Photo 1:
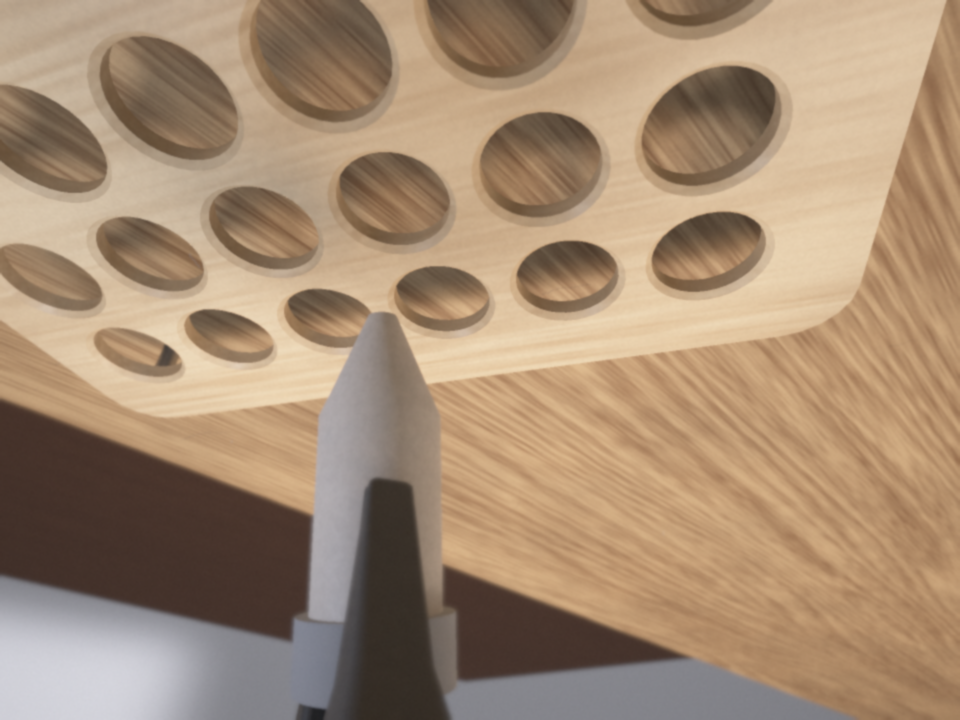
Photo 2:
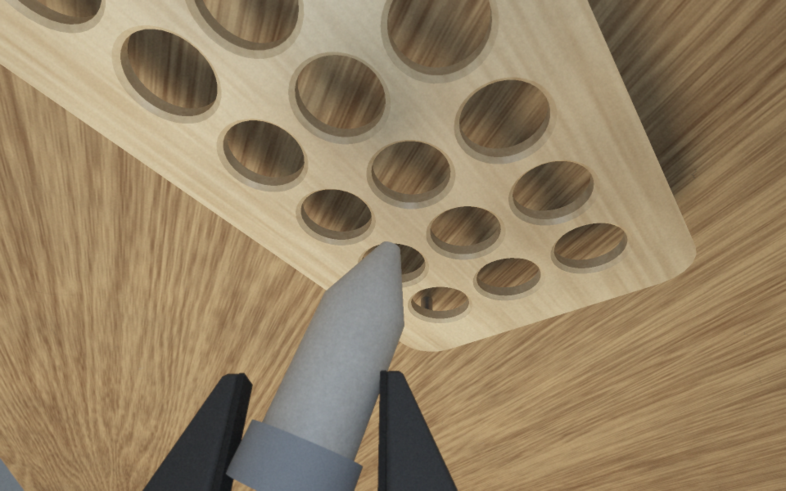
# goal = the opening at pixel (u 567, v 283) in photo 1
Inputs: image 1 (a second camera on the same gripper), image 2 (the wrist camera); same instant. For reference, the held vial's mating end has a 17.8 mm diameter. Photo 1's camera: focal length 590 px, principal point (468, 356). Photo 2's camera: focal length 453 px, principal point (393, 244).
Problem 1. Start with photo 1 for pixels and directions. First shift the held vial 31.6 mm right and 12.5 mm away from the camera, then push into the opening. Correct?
Not yet. Swing the held vial's tail end 4° left and 20° towards the camera, pivoting on its leading end. Then make that move, and guide it straight in.
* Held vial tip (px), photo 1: (382, 316)
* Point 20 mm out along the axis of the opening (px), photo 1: (572, 366)
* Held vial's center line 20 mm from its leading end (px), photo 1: (380, 444)
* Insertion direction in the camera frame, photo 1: [0.05, -0.79, 0.60]
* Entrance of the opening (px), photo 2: (393, 267)
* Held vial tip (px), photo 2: (390, 247)
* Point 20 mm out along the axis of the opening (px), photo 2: (389, 322)
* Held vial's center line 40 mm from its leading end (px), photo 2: (313, 427)
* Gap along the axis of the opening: 21.4 mm
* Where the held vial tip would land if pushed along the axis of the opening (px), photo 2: (395, 183)
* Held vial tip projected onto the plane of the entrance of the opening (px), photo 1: (399, 226)
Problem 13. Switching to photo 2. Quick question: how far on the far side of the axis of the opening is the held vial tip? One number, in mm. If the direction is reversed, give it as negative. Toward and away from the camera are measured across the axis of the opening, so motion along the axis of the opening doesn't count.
-34.0
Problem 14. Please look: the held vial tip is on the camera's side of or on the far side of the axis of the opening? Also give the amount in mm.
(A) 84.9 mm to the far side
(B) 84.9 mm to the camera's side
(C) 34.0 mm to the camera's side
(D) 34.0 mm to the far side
C
